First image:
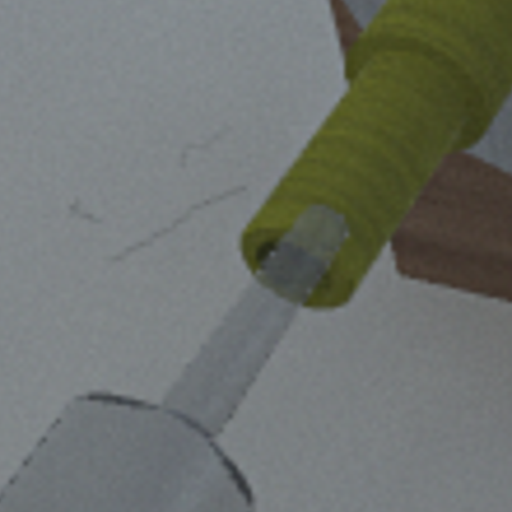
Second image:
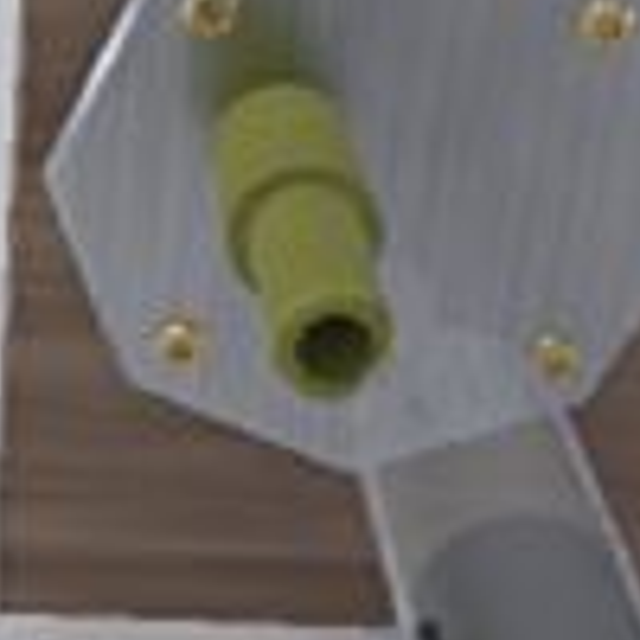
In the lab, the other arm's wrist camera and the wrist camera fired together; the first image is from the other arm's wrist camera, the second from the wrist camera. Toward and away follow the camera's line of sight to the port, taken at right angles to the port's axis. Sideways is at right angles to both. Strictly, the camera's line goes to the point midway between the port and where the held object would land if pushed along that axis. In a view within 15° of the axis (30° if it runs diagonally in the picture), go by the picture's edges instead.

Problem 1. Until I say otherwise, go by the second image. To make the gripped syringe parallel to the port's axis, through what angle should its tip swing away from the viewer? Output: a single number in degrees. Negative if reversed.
0

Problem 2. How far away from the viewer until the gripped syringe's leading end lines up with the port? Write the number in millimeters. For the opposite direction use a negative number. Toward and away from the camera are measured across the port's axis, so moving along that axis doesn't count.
5.1

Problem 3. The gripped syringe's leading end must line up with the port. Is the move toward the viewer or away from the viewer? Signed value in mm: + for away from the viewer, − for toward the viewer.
5.1

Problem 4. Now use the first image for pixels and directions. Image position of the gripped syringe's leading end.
(326, 221)

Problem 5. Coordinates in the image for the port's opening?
(293, 269)

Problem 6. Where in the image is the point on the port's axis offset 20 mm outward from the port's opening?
(156, 467)

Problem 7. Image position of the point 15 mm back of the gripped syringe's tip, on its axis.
(224, 368)

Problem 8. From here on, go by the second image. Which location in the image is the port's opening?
(335, 350)

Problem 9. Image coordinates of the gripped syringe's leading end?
(402, 275)

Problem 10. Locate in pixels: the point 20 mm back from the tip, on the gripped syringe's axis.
(444, 396)

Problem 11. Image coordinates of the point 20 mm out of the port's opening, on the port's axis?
(370, 476)

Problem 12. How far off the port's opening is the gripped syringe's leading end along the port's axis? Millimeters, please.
0.1 mm

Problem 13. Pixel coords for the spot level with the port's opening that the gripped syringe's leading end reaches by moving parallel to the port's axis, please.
(401, 274)

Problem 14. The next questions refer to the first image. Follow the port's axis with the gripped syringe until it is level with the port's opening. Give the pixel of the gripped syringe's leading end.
(327, 220)

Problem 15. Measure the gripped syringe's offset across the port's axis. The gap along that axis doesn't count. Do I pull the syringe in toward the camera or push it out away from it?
Push it out away from the camera, 8.7 mm.

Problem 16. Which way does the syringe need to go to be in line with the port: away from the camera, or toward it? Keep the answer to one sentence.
It needs to go away from the camera.
